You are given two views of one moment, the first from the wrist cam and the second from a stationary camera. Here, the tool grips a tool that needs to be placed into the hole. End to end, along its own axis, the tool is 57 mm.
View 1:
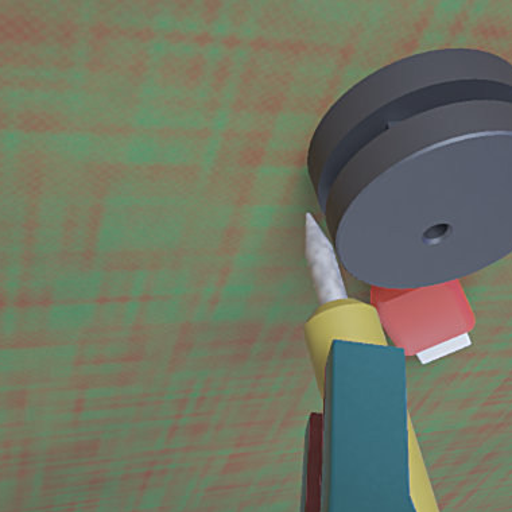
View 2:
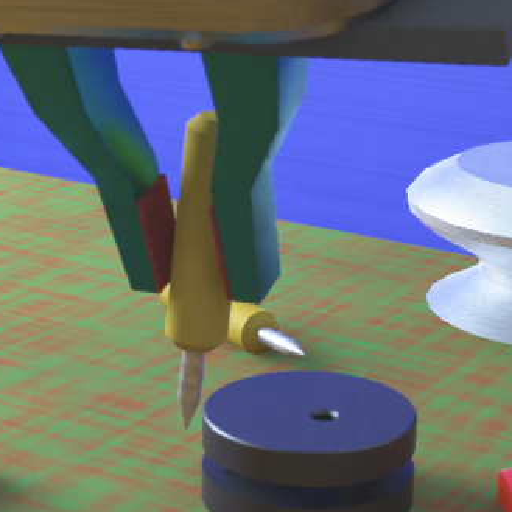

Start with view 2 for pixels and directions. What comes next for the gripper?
Swing the tool's back end 6° to the left and 2° further from the camera, pivoting on its tip. Move the tool 25.0 mm to the right and 18.3 mm further from the camera. Then guide it straight in.
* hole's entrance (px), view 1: [437, 233]
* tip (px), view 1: [307, 214]
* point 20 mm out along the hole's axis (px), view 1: [476, 332]
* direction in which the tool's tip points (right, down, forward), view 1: [-0.28, -0.91, 0.30]
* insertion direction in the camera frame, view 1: [-0.30, -0.87, 0.40]
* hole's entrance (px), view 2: [324, 415]
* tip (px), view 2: [185, 428]
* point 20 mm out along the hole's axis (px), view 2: [327, 314]
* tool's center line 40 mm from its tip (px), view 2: [209, 211]
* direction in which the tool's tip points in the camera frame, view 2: [-0.12, 0.94, 0.32]
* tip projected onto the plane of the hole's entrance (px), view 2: [185, 453]
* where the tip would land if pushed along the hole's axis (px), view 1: [299, 188]
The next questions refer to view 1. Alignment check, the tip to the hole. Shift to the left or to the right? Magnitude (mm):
right, 17.9 mm
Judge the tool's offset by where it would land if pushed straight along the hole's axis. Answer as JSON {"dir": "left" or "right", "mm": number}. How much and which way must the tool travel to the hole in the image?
{"dir": "right", "mm": 17.9}
